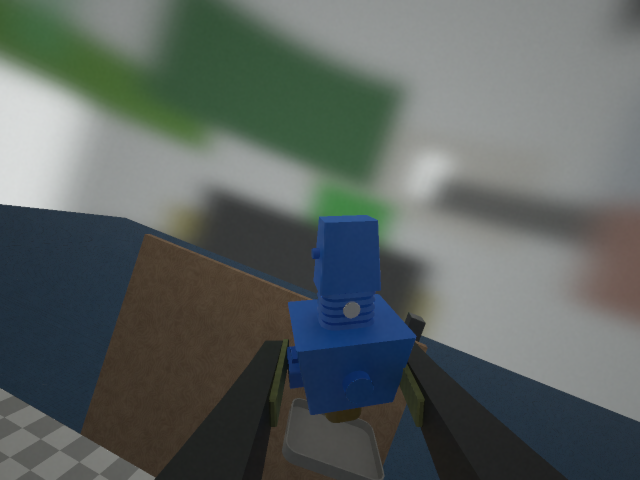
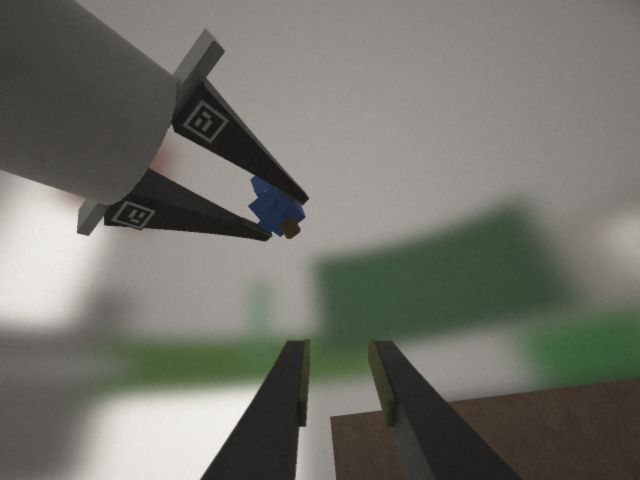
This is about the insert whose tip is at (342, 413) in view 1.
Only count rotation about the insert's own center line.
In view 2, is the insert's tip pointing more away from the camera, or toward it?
toward

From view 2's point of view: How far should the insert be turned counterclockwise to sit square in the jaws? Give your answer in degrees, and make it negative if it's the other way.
+10.8
